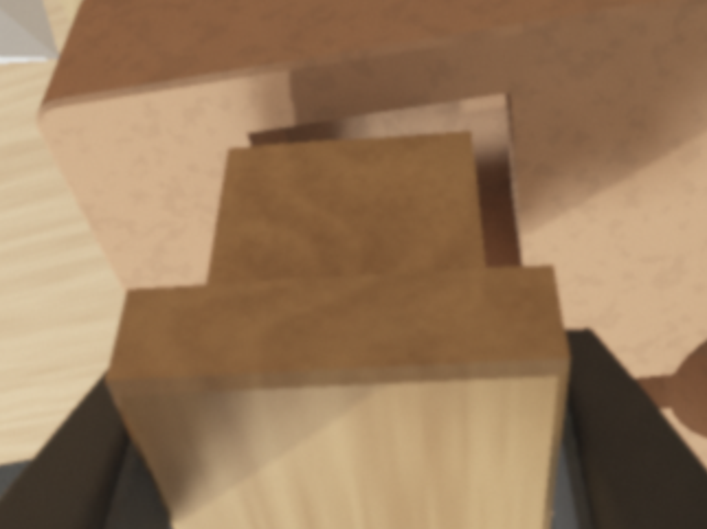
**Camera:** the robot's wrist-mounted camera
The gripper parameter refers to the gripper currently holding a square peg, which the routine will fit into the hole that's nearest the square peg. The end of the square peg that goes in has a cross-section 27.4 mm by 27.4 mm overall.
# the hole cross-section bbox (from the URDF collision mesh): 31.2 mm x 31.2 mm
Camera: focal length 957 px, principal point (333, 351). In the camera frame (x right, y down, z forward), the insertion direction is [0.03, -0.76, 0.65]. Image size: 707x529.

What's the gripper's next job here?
Turn the square peg 5° anticlockwise, as seen from its rear end. Shift the square peg 4.5 mm to the right and 2.6 mm further from the camera. Then slide it straight in.

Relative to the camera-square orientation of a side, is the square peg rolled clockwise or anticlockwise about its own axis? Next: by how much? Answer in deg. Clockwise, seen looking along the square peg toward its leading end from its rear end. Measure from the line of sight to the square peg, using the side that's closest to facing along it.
anticlockwise, 6°

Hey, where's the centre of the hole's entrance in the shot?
(395, 213)

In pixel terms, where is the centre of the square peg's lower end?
(359, 223)

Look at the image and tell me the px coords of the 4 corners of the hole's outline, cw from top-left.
(246, 132), (510, 92), (524, 283), (304, 309)

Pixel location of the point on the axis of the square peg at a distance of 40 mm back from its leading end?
(353, 502)

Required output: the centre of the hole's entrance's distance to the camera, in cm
12.5 cm

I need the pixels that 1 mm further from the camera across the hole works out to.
5.9

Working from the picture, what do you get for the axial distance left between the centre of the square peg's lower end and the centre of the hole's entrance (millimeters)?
4.8 mm

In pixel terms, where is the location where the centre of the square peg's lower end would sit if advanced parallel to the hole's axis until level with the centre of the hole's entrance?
(359, 198)
